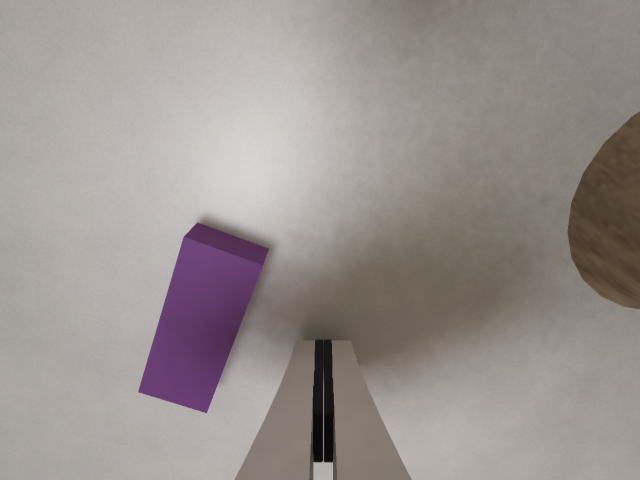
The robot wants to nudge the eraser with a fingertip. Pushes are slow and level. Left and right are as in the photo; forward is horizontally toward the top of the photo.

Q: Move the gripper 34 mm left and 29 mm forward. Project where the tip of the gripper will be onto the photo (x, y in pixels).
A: (209, 280)

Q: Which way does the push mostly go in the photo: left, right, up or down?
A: left

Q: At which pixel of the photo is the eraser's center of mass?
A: (202, 321)

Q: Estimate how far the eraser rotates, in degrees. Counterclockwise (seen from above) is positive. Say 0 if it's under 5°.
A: 23
